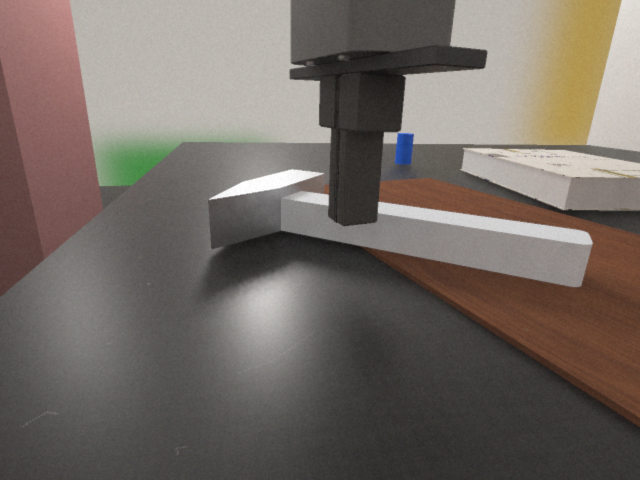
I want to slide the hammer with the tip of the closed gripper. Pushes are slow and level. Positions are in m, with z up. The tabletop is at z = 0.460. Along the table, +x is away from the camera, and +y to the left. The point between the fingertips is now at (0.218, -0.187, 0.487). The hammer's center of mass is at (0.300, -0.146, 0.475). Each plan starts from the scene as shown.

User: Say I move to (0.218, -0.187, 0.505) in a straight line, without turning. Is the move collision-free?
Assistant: Yes

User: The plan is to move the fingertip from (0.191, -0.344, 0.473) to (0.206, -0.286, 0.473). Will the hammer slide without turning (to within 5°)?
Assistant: Yes

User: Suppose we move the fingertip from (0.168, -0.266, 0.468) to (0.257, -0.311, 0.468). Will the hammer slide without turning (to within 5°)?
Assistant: No
